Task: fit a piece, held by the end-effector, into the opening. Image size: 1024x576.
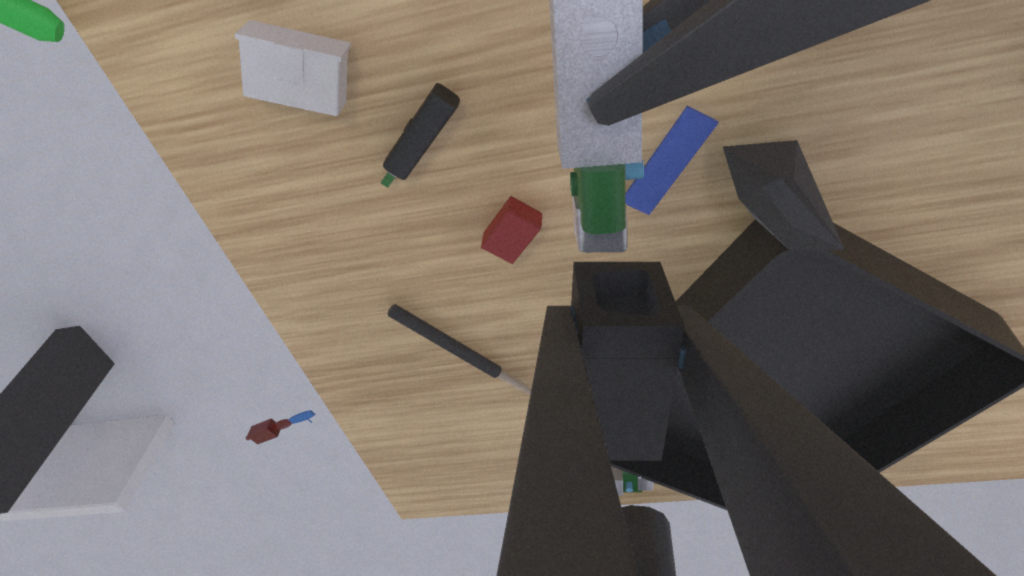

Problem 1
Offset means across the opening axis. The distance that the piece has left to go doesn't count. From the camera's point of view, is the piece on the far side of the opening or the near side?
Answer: The far side
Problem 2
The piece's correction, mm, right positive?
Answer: 6 mm
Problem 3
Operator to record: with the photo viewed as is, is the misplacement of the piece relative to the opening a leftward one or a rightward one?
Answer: Leftward
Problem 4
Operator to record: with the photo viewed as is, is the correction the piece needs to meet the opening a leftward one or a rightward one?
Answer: Rightward
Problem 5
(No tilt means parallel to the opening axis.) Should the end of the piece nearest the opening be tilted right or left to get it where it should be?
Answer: left
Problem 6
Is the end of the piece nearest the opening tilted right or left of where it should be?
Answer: right
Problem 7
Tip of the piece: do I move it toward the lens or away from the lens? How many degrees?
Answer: Away from the lens, 4°
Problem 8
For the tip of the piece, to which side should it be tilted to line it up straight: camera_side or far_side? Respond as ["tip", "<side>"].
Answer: ["tip", "far_side"]
